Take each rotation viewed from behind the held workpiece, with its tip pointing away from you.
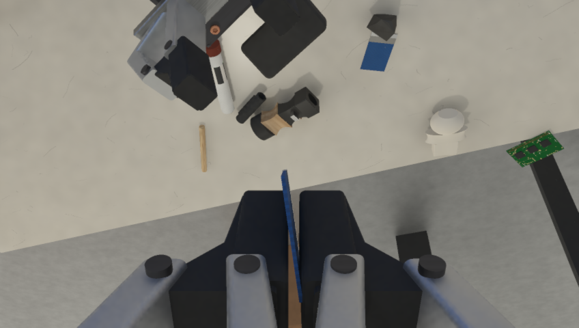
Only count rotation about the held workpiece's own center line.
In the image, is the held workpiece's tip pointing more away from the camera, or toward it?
away
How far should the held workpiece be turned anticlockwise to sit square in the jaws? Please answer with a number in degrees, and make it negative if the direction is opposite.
-8
